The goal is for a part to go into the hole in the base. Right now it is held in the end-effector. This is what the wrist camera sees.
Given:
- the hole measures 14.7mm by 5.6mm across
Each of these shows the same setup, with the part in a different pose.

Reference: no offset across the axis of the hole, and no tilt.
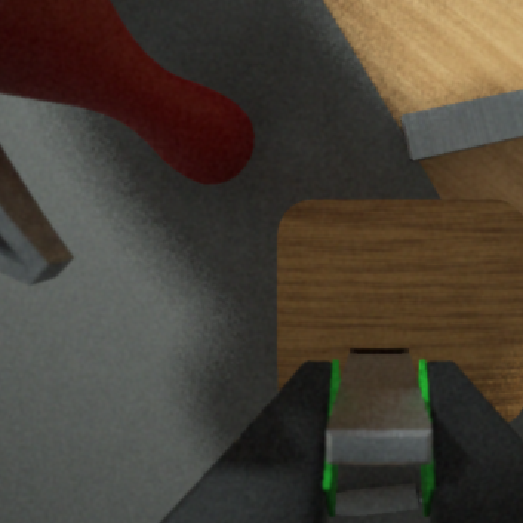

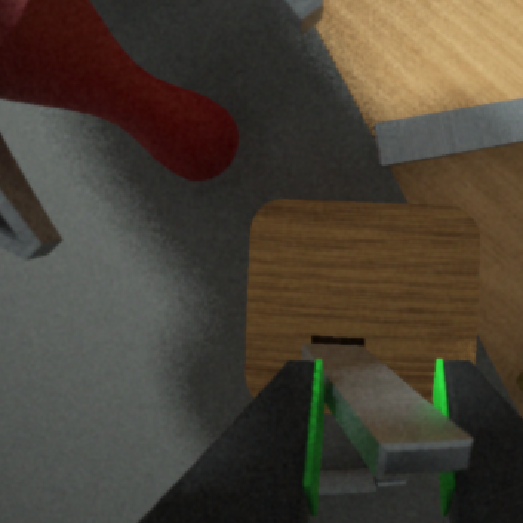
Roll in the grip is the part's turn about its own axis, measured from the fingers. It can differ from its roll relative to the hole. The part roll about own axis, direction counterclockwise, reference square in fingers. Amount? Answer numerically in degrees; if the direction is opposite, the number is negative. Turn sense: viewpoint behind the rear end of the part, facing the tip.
-7
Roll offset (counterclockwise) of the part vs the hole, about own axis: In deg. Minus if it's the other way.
-4
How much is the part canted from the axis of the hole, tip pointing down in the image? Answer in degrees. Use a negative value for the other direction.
-5
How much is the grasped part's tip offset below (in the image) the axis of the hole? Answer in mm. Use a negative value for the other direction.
-1.9

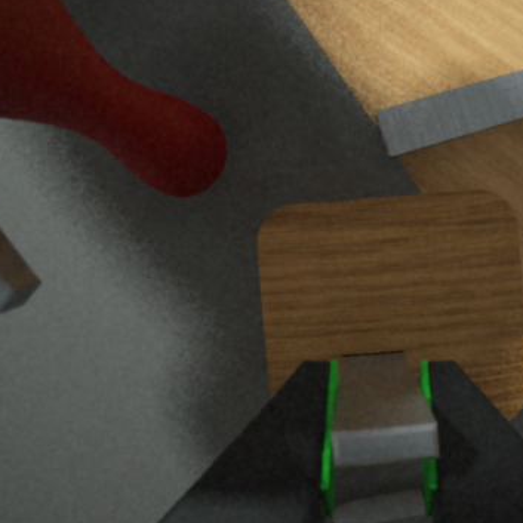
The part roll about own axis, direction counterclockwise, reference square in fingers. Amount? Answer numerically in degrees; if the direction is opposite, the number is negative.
+5
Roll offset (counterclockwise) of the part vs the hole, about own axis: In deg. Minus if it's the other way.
0
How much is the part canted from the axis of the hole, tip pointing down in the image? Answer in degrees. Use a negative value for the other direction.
0
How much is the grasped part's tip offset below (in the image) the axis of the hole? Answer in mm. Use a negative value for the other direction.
+0.1

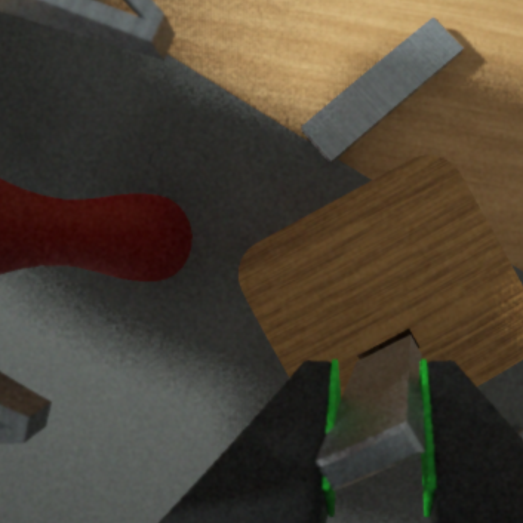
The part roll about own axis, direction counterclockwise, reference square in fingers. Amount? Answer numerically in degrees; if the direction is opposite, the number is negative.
+29
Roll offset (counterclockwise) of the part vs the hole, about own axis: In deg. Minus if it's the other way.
0
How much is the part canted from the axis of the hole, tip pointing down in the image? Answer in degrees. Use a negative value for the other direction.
-3
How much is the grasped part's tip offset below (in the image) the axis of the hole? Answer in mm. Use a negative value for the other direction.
0.0

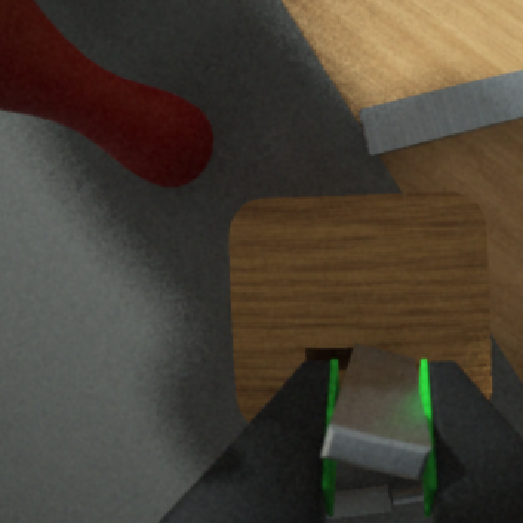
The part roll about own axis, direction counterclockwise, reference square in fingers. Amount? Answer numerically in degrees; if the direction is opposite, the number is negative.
-15
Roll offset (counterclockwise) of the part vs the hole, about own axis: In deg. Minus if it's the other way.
-17
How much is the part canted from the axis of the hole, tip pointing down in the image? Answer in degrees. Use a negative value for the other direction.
-2
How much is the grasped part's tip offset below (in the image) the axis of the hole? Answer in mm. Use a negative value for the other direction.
-0.3

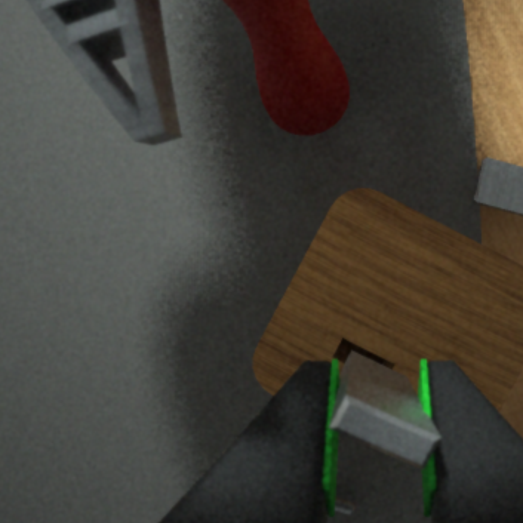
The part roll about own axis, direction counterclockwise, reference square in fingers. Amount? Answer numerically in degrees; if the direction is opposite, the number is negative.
-26
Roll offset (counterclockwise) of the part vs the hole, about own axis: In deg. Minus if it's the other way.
+1
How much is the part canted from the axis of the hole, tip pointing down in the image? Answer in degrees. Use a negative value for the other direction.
+3
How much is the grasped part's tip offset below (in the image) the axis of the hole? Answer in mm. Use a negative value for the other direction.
+1.5

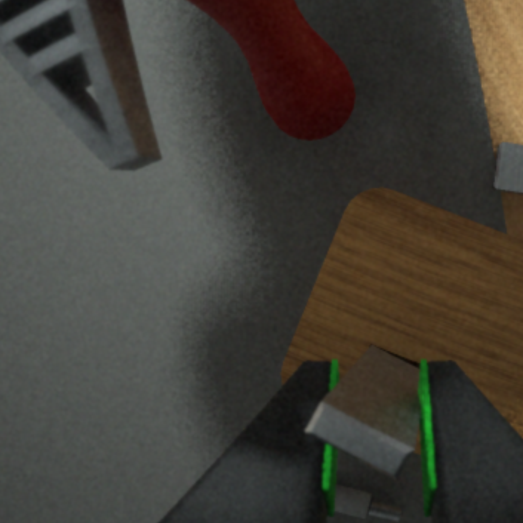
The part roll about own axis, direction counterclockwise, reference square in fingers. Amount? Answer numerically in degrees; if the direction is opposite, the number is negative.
-27
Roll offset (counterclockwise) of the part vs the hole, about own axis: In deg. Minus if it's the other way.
-5
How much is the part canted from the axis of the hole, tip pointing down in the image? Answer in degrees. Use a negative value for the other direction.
+1
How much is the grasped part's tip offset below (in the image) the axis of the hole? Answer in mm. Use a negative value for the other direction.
-0.1

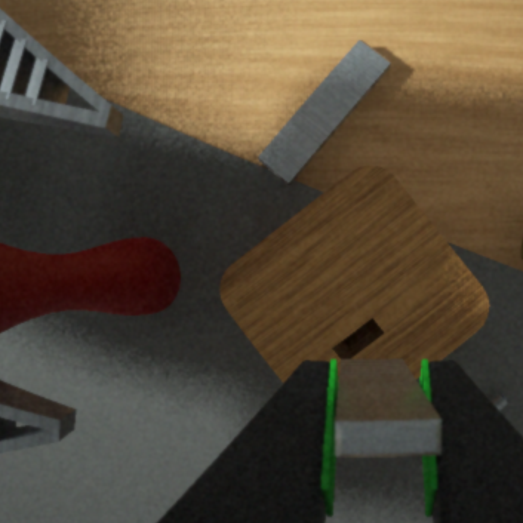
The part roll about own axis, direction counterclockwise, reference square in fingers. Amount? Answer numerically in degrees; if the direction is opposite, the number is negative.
0
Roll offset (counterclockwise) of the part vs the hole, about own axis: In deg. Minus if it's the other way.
-38
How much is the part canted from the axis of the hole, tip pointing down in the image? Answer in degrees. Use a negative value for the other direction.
+2
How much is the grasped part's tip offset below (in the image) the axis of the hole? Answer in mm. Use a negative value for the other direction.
+2.3
